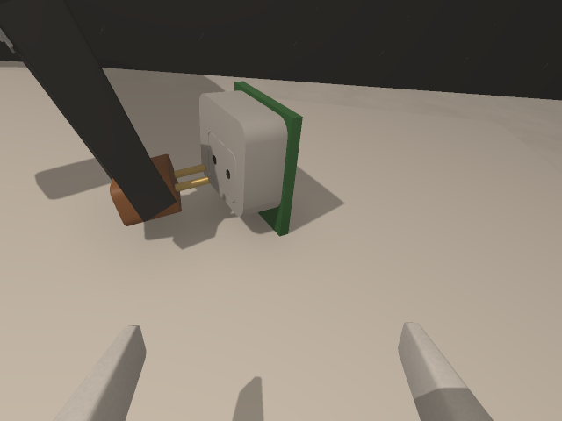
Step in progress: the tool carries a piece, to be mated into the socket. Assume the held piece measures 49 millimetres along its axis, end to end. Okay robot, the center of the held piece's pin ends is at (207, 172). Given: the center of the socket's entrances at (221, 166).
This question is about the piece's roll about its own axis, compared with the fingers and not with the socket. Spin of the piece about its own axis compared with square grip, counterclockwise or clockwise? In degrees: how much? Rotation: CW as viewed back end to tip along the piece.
clockwise, 11°

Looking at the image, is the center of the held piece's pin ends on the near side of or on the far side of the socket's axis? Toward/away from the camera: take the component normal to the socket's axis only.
far side

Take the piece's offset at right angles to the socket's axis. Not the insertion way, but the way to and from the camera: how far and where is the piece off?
2.9 mm too far from the camera

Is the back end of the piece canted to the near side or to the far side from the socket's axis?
far side

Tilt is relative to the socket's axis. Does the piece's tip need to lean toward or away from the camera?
It needs to lean away from the camera.

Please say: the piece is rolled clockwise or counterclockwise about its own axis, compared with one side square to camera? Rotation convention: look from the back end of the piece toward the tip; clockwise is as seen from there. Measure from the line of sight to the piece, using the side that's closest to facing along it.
clockwise

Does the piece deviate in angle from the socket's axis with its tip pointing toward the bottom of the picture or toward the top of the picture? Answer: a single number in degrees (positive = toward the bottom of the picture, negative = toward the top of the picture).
-4
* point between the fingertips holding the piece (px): (147, 199)
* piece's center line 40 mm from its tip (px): (136, 191)
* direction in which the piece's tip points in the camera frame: [0.95, -0.27, 0.16]
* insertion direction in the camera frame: [0.85, -0.23, 0.47]
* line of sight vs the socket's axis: 69°
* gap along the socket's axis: 7.8 mm
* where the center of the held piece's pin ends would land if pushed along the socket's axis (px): (220, 170)
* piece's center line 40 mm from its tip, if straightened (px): (134, 186)
